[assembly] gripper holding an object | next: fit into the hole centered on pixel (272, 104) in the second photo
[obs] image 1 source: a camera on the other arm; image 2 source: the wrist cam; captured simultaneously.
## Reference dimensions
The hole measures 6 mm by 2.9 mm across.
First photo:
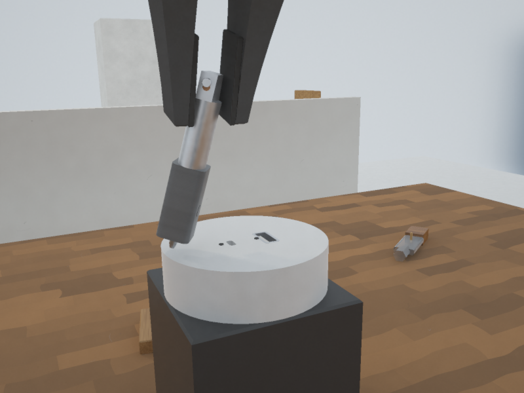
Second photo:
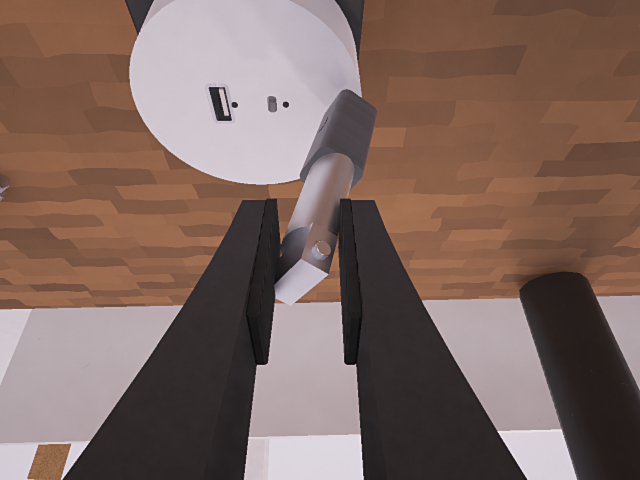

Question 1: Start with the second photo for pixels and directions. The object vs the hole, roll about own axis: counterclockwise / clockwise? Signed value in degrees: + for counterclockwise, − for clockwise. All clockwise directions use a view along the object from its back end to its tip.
-30
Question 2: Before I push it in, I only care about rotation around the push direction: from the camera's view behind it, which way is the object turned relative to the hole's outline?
Clockwise
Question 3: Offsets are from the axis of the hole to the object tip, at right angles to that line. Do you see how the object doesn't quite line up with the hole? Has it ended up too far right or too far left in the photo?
It's ended up too far right.
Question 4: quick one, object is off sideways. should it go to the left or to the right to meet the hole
to the left
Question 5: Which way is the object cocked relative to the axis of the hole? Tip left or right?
Right
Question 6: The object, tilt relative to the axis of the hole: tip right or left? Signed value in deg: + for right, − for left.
14
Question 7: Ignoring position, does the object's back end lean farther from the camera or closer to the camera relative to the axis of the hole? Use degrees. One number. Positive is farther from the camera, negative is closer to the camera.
-8
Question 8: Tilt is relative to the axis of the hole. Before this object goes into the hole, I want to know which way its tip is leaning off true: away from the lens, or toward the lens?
Away from the lens
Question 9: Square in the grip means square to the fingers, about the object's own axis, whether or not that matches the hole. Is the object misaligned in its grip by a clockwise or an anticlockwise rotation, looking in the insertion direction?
Clockwise
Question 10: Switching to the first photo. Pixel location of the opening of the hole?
(231, 243)
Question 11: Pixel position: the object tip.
(172, 246)
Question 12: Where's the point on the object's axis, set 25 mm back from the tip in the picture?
(186, 186)
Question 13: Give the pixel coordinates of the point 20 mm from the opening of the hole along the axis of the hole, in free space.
(229, 195)
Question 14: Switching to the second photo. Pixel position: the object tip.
(352, 107)
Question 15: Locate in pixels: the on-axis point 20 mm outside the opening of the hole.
(268, 149)
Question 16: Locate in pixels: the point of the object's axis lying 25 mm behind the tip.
(337, 155)
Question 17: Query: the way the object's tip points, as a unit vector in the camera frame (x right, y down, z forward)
[0.22, -0.72, 0.66]
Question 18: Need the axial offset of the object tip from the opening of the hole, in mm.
3.0
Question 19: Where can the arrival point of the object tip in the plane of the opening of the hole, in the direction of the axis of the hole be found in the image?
(351, 101)
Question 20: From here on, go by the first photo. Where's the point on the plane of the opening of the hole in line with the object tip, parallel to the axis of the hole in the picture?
(173, 253)
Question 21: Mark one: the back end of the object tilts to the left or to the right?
right
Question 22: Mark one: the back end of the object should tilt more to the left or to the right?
left
